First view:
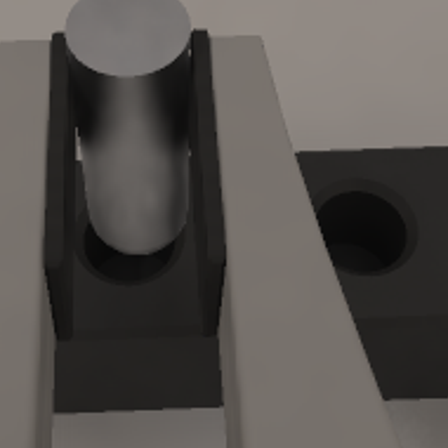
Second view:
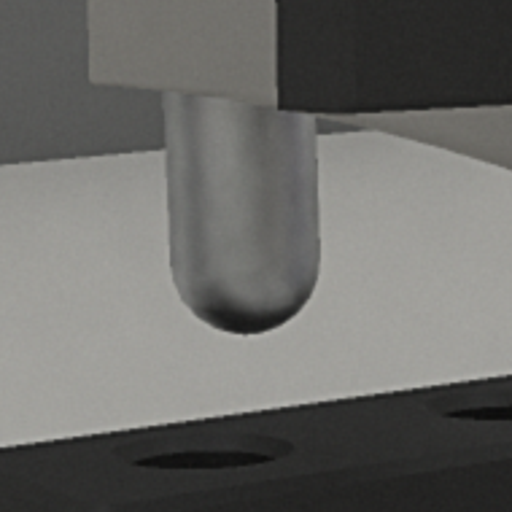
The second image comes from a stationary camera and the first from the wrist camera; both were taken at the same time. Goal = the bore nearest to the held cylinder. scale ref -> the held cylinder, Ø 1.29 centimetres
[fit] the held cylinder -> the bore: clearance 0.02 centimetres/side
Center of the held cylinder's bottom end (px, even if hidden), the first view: [139, 228]
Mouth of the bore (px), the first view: [129, 234]
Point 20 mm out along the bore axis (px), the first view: [123, 156]
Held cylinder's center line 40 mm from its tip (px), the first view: [128, 31]
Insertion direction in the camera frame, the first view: [0.01, 0.64, 0.77]
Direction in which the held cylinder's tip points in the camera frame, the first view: [0.02, 0.63, 0.77]
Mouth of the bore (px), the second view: [202, 450]
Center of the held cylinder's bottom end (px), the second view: [247, 332]
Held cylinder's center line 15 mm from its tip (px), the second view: [241, 158]
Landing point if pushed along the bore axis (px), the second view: [252, 457]
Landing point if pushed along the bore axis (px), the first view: [141, 268]

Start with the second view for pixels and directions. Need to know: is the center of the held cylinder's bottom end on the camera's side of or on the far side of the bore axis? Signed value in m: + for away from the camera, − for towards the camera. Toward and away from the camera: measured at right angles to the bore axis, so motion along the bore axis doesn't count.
-0.0037

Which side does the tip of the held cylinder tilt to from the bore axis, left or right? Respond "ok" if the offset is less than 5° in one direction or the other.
ok
